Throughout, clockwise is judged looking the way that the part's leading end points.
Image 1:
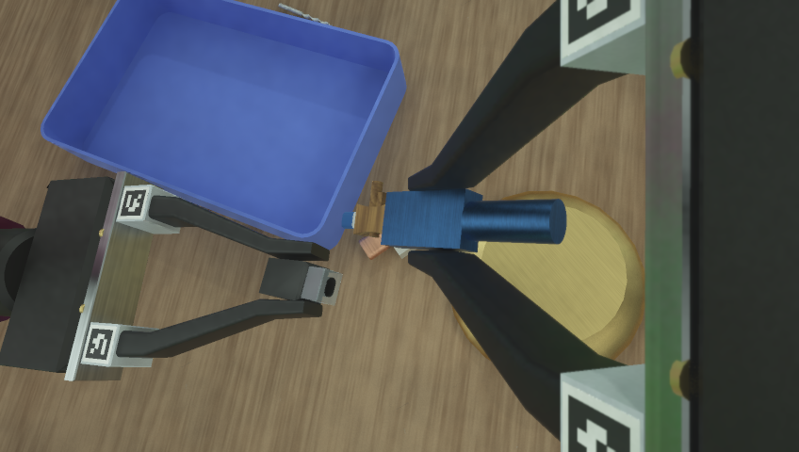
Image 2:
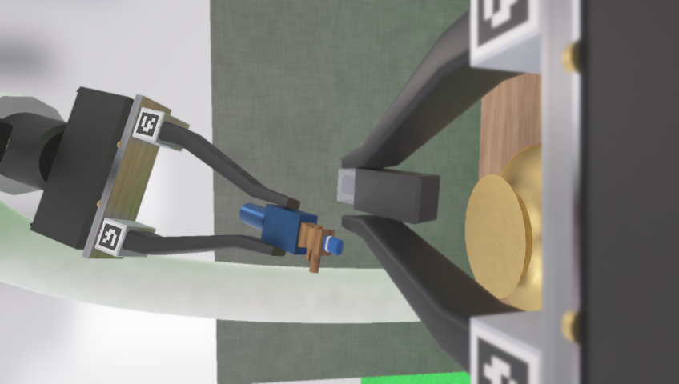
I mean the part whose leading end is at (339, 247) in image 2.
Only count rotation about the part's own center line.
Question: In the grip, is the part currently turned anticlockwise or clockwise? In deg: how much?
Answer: Clockwise, 10°
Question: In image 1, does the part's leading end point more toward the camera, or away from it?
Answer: Away
